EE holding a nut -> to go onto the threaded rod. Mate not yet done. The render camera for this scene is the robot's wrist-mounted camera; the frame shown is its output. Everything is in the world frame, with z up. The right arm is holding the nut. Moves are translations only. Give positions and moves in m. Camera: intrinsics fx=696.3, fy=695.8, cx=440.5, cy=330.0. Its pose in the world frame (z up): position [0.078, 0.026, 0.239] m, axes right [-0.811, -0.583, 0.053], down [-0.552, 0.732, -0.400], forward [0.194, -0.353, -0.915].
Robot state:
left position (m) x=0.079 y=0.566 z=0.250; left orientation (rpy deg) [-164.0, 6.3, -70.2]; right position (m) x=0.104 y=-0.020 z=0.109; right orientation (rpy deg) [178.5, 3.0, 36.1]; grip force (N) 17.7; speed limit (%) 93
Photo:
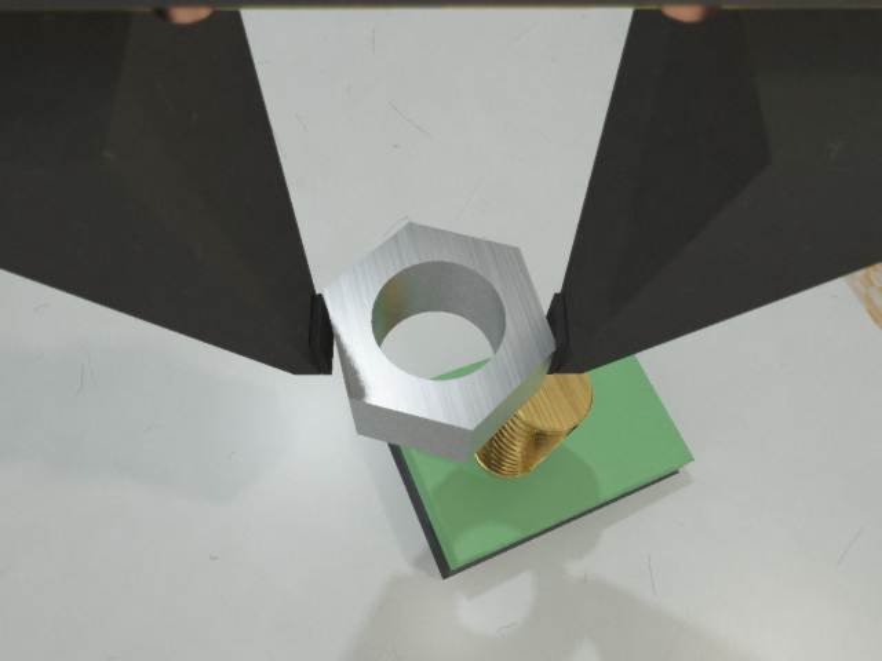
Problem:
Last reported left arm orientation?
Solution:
[-164.0, 6.3, -70.2]
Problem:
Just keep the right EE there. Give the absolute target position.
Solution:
x=0.104 y=-0.020 z=0.109
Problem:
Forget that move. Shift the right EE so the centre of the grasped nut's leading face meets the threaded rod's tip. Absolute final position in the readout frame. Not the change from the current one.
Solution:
x=0.082 y=-0.043 z=0.077
